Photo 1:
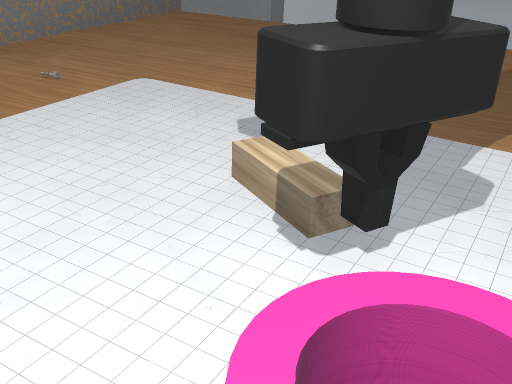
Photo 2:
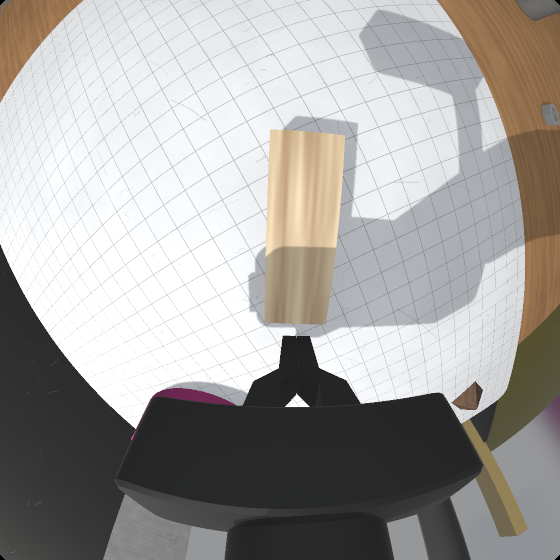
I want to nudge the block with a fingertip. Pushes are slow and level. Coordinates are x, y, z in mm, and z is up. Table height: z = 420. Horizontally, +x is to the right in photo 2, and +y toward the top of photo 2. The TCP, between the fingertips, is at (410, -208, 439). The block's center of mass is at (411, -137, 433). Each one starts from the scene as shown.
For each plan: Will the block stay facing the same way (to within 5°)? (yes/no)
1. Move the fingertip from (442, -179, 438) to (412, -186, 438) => no
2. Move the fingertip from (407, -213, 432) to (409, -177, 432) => yes
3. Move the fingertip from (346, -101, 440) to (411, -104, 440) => no
